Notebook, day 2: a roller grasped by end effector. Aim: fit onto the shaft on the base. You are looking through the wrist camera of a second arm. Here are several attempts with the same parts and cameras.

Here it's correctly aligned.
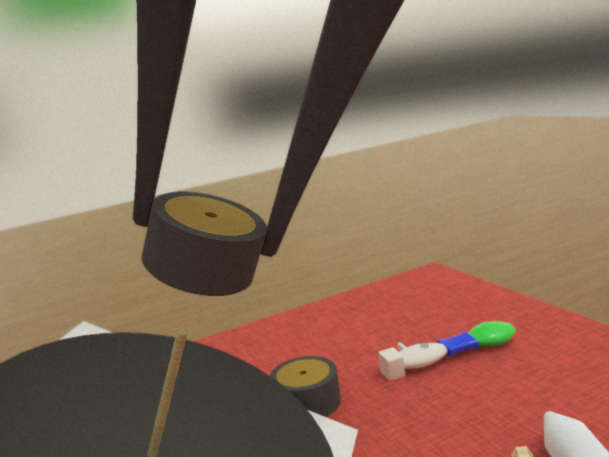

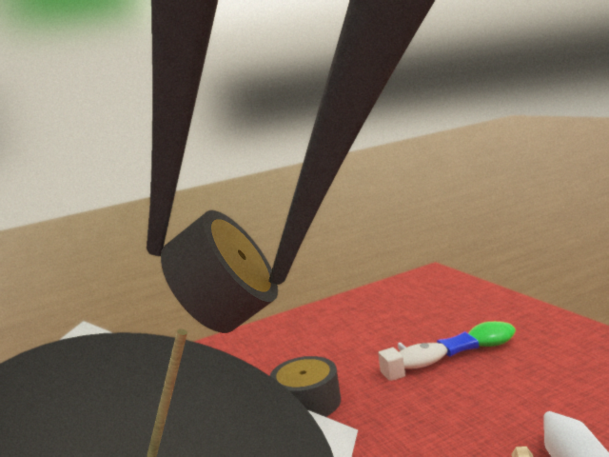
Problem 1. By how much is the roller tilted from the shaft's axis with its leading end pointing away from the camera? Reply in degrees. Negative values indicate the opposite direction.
+3
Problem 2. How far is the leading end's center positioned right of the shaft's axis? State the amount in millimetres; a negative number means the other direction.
+2.2
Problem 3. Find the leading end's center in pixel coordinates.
(199, 287)
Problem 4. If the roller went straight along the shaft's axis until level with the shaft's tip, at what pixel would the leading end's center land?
(189, 329)
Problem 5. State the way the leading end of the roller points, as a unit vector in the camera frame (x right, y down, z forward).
[-0.77, 0.58, 0.25]

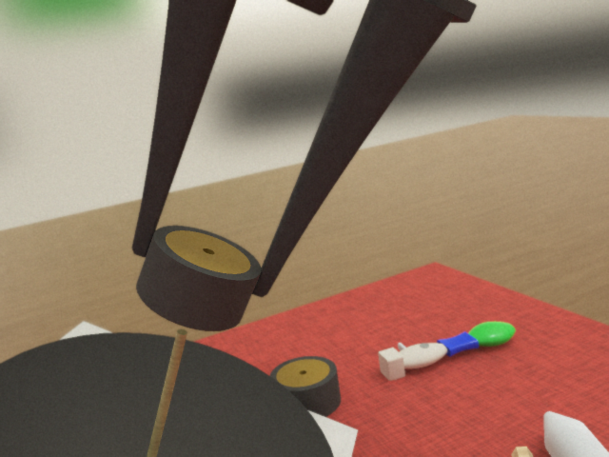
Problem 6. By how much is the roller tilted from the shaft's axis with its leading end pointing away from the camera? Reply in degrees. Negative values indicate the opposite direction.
-3
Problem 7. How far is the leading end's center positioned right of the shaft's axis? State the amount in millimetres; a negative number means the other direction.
0.0
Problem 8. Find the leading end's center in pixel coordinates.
(189, 301)
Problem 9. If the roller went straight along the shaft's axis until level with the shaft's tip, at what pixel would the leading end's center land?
(182, 331)
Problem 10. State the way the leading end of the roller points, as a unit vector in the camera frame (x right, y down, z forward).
[-0.38, 0.88, 0.27]

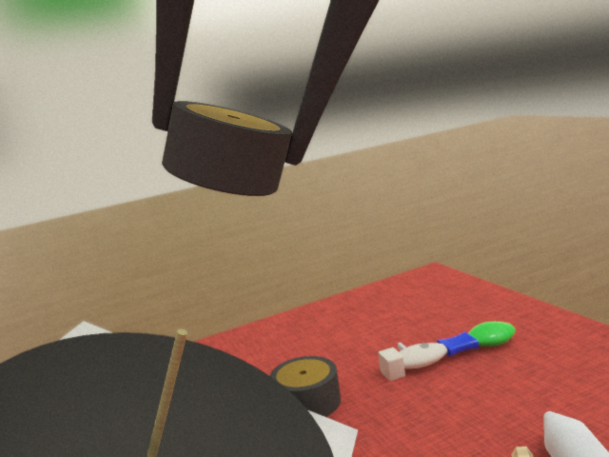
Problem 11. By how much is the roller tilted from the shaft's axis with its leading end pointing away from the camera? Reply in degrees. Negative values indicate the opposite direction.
-5
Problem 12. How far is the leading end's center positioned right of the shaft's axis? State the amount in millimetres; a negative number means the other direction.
0.0
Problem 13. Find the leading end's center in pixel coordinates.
(220, 177)
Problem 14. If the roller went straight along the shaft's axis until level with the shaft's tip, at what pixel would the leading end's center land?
(183, 328)
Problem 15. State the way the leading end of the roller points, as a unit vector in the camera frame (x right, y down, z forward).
[-0.25, 0.93, 0.28]

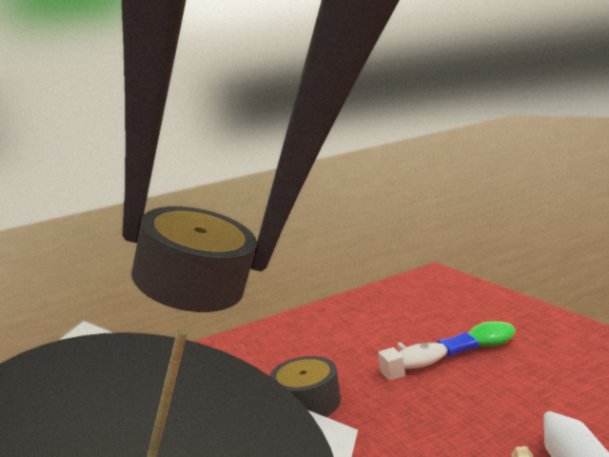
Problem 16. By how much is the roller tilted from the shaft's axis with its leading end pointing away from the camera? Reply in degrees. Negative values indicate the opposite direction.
0
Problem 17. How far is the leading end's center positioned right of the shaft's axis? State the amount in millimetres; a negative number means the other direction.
-2.0
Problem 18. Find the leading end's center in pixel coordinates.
(188, 282)
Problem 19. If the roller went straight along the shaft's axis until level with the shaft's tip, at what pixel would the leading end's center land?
(176, 333)
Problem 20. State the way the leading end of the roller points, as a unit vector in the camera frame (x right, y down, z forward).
[-0.27, 0.90, 0.35]

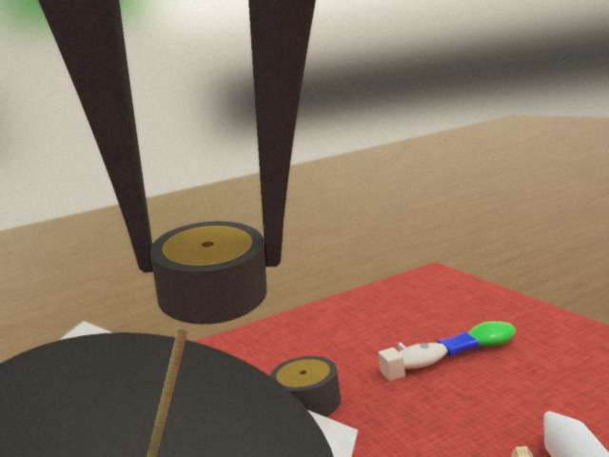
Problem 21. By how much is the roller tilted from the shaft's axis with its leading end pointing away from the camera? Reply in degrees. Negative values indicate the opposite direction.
+3
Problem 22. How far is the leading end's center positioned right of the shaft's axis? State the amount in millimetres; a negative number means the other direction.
+7.7
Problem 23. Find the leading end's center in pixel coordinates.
(213, 295)
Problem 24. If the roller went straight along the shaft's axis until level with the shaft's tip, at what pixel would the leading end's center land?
(203, 332)
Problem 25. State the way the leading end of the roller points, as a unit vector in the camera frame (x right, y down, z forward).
[0.03, 0.91, 0.42]

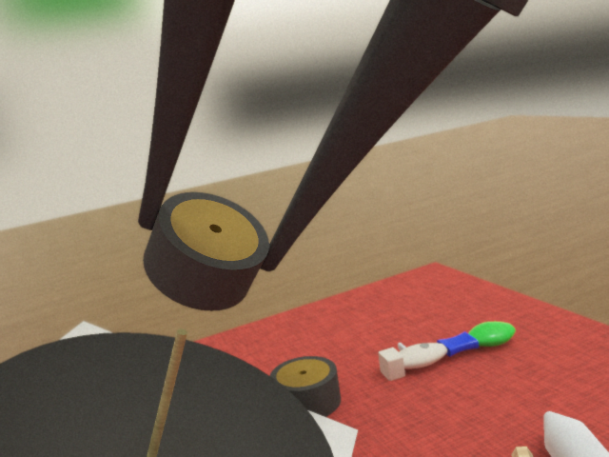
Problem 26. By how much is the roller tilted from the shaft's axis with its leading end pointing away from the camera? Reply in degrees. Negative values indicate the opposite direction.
+14
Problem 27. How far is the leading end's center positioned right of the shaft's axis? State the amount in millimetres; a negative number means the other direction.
0.0
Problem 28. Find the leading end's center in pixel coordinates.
(197, 271)
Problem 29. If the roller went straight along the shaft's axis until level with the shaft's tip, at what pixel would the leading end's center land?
(183, 326)
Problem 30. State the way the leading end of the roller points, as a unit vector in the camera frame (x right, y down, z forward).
[-0.40, 0.74, 0.54]

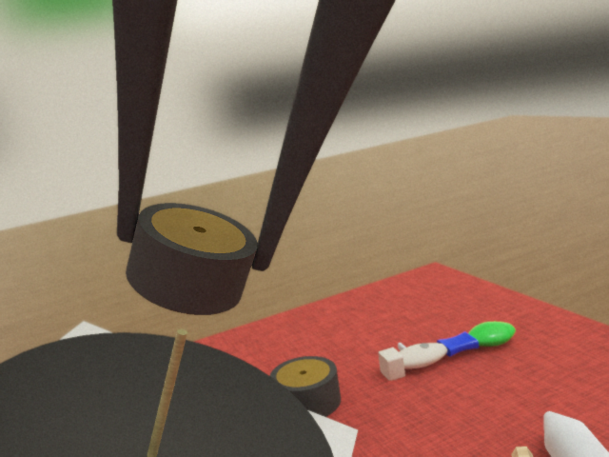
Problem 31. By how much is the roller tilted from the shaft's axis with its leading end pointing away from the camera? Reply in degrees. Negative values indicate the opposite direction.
+1
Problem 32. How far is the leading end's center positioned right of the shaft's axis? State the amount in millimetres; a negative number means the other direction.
-3.2
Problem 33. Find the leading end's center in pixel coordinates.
(184, 283)
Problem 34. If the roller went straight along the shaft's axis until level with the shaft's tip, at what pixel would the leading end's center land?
(170, 344)
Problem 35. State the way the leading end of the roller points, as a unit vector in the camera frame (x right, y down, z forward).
[-0.31, 0.88, 0.35]
